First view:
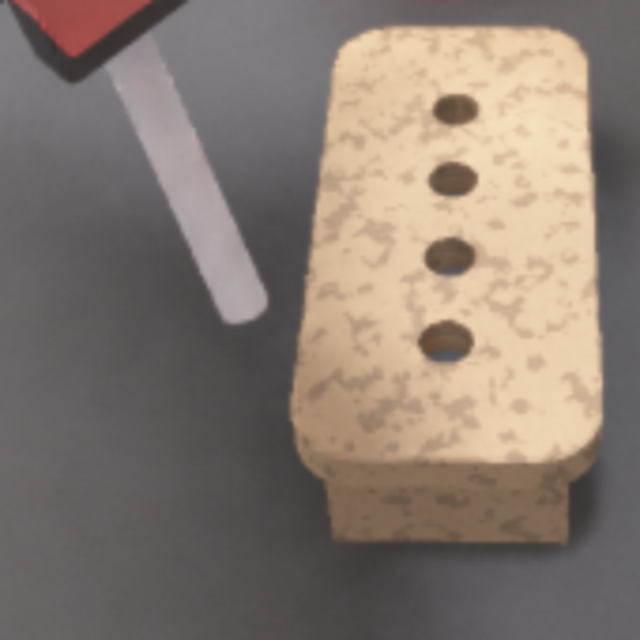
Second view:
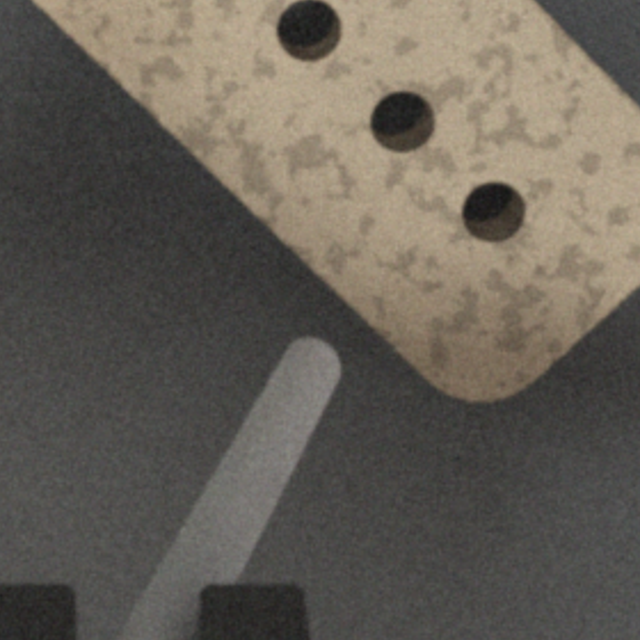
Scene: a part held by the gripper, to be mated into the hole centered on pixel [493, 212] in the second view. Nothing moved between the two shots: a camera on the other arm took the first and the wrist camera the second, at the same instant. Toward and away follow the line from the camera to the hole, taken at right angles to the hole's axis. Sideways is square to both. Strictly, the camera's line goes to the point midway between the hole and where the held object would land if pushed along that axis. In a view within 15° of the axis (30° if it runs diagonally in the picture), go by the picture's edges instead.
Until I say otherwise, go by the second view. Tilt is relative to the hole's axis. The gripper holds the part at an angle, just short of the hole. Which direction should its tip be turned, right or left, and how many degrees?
Left, 20 degrees
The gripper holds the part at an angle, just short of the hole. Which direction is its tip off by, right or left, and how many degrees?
Right, 20 degrees
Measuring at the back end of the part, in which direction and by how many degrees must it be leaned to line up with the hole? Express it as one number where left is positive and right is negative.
-20°
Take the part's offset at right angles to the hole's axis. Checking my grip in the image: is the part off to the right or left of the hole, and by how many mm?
Left, 21 mm
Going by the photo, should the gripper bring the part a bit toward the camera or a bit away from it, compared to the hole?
A bit toward the camera, 6 mm.
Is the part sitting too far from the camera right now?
Yes
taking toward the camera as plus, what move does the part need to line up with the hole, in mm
+6 mm
